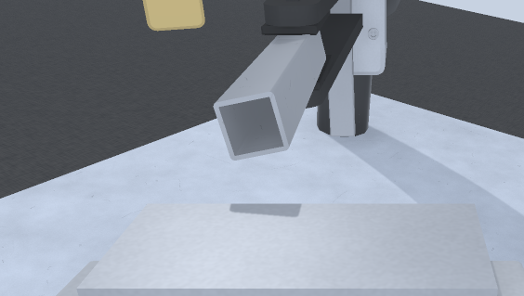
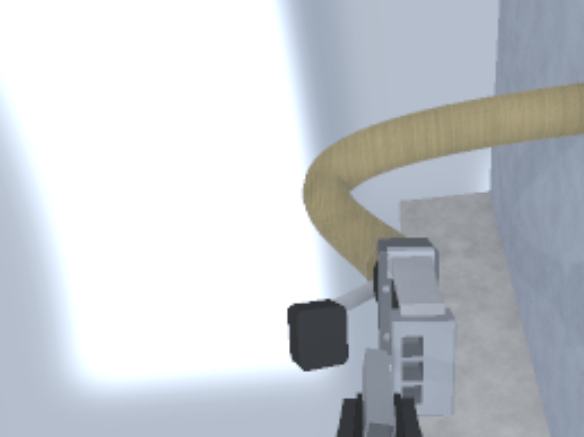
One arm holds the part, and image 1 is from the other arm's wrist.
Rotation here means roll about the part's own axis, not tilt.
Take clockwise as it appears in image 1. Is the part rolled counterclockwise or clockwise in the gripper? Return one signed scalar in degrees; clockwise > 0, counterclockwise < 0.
-11
